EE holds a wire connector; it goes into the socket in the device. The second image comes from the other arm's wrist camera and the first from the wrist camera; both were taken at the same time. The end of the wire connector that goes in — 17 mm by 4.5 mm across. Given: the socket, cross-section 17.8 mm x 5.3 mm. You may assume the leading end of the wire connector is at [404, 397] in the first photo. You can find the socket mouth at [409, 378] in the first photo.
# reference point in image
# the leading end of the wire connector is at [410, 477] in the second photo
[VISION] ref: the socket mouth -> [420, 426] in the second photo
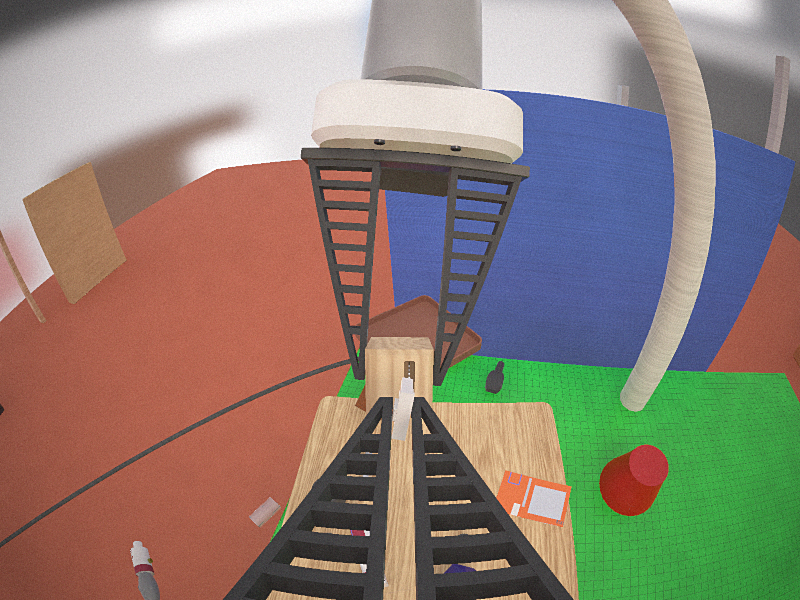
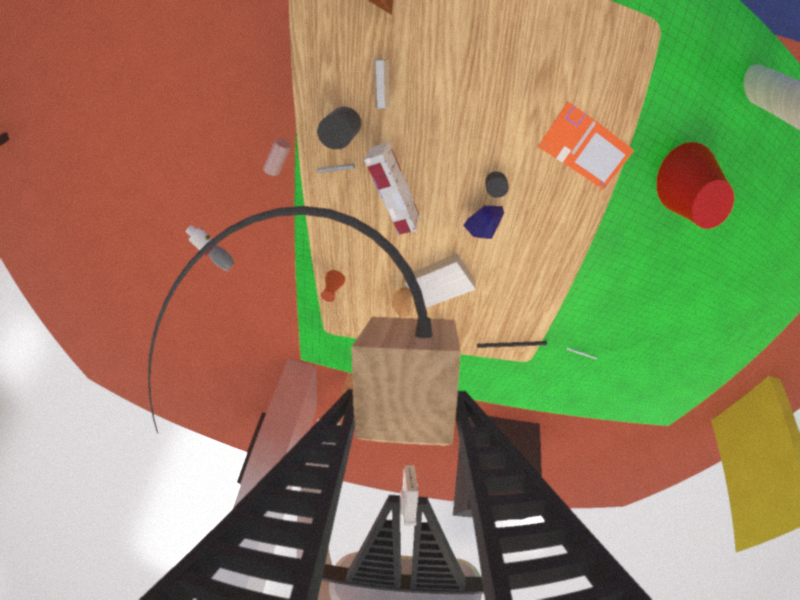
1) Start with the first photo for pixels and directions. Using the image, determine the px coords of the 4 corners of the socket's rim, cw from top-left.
[404, 361], [415, 361], [414, 395], [403, 395]

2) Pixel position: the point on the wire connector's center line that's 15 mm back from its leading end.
[403, 410]

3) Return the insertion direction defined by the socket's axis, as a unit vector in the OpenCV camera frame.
[0.02, -0.05, 1.00]

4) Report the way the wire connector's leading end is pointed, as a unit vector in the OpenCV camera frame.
[0.04, -0.04, 1.00]

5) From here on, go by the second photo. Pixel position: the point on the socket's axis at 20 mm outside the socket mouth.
[417, 466]

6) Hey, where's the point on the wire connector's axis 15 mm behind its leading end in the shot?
[409, 501]

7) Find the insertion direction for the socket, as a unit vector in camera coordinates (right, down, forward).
[0.01, -0.98, -0.20]

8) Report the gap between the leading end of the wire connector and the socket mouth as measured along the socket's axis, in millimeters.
26.6

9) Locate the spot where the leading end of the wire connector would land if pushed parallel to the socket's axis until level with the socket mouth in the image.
[412, 426]

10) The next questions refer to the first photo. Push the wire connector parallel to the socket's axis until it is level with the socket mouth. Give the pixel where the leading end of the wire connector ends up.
[403, 378]

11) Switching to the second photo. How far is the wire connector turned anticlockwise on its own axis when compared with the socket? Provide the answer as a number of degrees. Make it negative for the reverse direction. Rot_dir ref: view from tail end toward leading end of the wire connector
-10

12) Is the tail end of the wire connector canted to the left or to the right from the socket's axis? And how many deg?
1 degree left

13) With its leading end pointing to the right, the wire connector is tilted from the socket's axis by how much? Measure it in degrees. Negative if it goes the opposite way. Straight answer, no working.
1

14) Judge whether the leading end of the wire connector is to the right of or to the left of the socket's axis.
Left

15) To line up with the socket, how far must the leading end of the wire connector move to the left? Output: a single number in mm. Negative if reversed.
-2.7

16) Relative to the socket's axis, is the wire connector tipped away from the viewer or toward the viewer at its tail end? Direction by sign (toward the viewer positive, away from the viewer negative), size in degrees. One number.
0

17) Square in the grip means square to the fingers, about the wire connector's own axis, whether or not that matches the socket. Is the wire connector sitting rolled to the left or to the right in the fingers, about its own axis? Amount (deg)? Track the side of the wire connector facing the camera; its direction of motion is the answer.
10 degrees right
